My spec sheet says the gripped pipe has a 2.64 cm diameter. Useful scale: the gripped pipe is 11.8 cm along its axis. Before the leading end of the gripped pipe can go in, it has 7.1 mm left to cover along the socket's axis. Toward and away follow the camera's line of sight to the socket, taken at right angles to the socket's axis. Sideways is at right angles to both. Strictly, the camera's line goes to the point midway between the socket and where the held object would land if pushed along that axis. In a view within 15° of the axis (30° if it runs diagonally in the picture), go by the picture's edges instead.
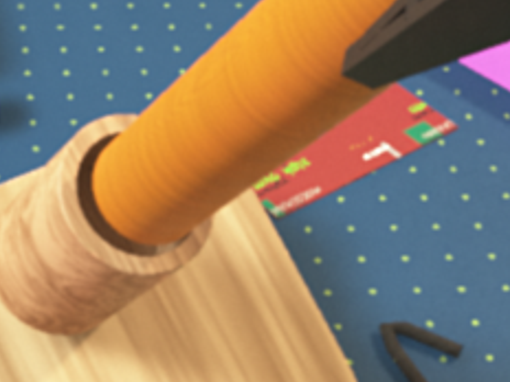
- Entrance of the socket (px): (138, 192)
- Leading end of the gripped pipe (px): (147, 189)
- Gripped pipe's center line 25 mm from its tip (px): (194, 150)
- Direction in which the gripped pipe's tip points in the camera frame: [-0.35, 0.38, 0.85]
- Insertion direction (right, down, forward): [-0.35, 0.39, 0.85]
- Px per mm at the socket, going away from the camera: 3.8
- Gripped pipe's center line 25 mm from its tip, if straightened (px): (194, 149)
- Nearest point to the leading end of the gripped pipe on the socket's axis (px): (150, 182)
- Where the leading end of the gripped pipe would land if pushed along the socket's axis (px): (135, 199)

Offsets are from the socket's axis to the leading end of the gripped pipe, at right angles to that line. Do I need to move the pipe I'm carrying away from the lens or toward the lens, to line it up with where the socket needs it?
I need to move it away from the lens.

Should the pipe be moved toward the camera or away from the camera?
away from the camera

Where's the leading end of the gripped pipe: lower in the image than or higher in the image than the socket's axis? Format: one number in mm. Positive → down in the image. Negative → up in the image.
1

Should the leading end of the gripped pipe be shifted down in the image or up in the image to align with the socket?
Up

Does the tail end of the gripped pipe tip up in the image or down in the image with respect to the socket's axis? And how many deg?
0°
